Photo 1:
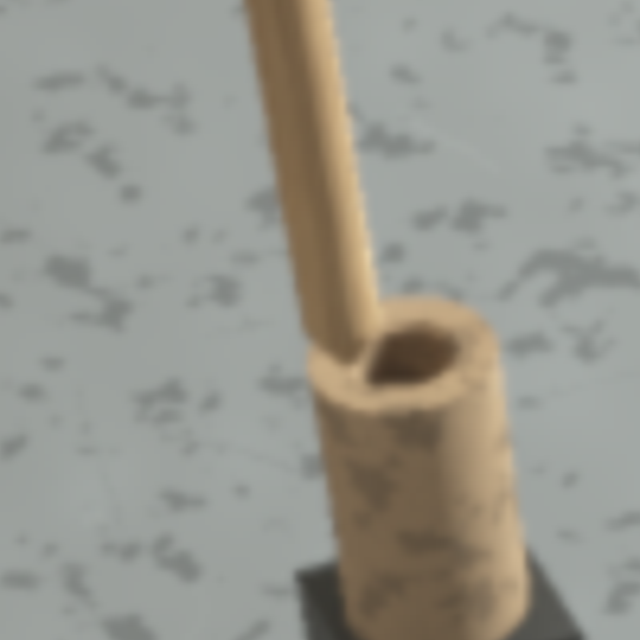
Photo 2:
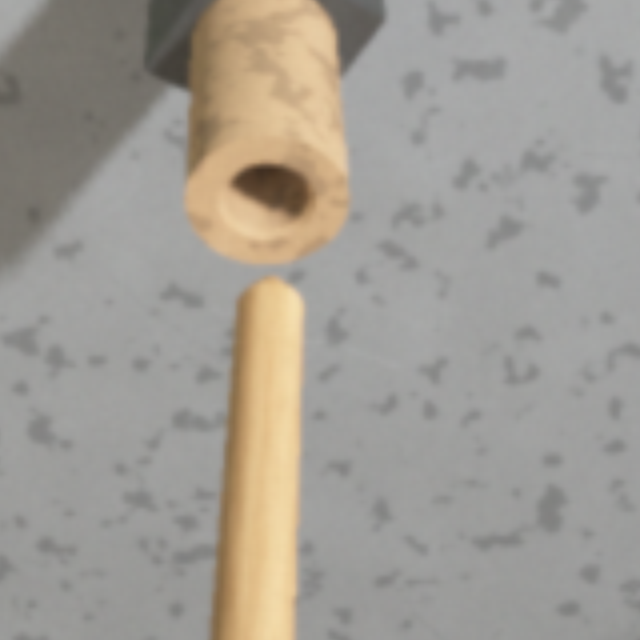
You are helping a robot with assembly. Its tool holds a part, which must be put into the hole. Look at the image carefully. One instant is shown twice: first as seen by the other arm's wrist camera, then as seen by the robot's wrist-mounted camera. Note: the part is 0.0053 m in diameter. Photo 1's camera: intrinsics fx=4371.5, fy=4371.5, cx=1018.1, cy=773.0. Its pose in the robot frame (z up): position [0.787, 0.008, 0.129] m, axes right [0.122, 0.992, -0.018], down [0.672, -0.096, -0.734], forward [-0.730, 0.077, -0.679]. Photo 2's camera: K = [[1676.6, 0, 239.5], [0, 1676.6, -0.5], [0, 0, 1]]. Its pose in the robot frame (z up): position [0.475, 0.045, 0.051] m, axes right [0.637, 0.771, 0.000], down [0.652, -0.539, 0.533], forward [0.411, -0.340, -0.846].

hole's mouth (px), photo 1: (402, 353)
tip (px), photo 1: (348, 362)
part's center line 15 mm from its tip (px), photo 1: (315, 172)
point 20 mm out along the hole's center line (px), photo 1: (367, 110)
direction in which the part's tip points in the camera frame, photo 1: [0.05, 0.77, 0.64]
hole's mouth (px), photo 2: (267, 201)
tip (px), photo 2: (270, 281)
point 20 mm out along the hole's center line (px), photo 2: (271, 383)
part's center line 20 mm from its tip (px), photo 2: (260, 467)
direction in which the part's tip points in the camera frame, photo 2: [0.05, -0.51, 0.86]
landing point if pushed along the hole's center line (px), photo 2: (270, 255)
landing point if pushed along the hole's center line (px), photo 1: (353, 398)
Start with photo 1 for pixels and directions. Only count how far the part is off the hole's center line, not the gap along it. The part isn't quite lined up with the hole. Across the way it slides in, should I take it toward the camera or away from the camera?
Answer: away
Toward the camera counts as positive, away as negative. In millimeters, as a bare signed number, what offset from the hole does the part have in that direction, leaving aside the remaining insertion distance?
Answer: 4.3
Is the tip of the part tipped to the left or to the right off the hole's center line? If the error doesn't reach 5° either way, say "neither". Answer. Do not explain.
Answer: neither
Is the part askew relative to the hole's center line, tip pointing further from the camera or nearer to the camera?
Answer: nearer
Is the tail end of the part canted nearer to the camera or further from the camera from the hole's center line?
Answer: further
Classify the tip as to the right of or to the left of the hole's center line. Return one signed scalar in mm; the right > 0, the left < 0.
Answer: -3.7
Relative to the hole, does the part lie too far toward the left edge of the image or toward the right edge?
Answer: It lies too far toward the left edge.
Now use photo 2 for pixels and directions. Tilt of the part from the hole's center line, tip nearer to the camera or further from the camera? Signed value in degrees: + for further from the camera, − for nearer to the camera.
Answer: 1.8
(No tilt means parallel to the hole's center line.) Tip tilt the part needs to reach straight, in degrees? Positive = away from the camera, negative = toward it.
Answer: -1.8°
